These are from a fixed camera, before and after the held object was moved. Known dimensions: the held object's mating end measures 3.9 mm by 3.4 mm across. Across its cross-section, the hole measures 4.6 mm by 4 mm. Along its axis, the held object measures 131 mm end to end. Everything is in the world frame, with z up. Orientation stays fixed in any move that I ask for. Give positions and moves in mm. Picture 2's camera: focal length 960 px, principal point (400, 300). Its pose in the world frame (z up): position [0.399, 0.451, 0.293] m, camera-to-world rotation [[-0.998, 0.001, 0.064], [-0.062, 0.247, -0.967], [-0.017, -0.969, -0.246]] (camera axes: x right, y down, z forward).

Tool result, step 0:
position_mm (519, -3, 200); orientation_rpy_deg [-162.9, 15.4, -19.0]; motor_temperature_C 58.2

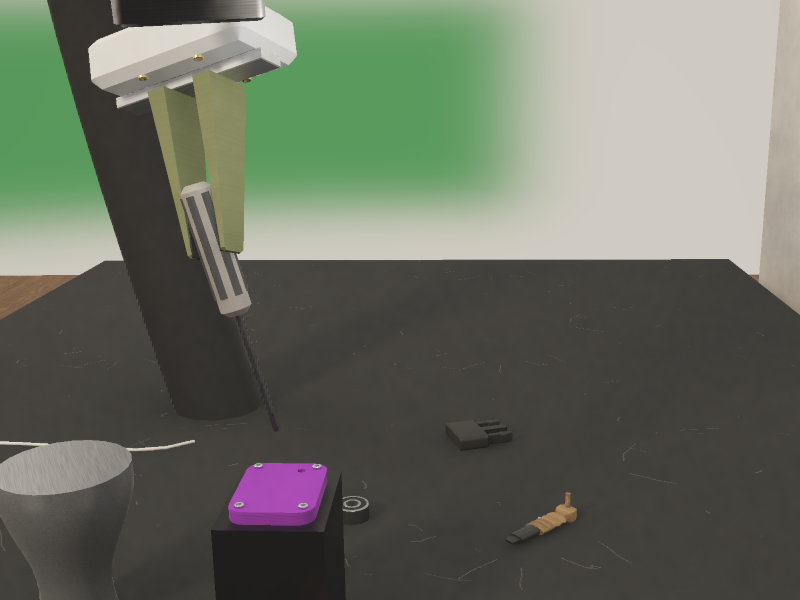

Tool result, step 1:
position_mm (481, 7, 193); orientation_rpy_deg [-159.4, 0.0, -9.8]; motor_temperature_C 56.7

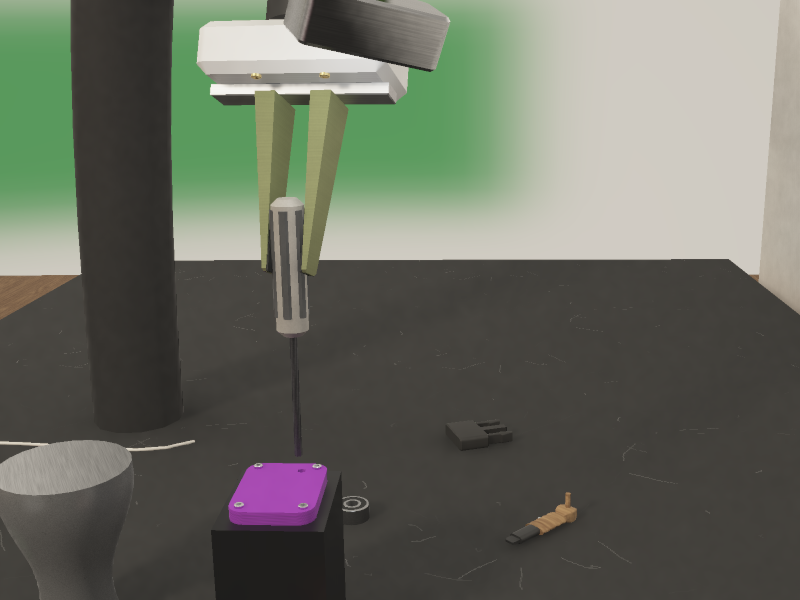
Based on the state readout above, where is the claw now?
(481, 7, 193)
